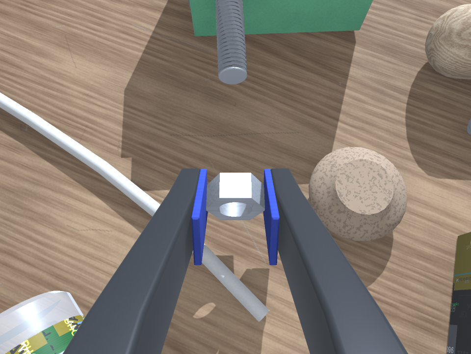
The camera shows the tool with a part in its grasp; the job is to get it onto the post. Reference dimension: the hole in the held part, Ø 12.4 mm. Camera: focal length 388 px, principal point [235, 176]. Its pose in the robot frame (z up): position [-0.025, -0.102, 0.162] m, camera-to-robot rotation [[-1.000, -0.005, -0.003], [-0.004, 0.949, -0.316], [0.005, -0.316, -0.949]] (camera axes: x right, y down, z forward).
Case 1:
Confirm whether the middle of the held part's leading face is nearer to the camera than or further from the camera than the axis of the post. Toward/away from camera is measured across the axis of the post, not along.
further
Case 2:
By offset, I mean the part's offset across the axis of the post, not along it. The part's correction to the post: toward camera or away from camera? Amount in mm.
Toward camera, 4.5 mm.
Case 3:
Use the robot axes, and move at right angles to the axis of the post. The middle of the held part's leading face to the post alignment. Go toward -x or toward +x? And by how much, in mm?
1.0 mm -x
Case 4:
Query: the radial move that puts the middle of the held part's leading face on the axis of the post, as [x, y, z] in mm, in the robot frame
[-1.0, 0.0, 4.5]
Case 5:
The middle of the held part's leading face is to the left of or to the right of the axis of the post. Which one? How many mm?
1.1 mm left
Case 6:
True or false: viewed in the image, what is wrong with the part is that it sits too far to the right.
False
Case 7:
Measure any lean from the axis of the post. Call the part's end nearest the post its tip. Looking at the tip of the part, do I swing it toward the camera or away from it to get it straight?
Toward
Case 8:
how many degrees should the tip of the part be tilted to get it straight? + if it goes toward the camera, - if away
+11°
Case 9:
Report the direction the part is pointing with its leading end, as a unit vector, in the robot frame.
[0.00, -0.98, -0.19]
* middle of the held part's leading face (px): [235, 185]
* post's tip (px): [232, 76]
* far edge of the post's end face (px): [233, 84]
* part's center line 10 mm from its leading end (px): [235, 209]
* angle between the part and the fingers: 34°
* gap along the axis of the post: 44.0 mm
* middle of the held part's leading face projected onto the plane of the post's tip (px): [230, 83]
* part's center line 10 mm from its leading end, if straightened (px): [236, 211]
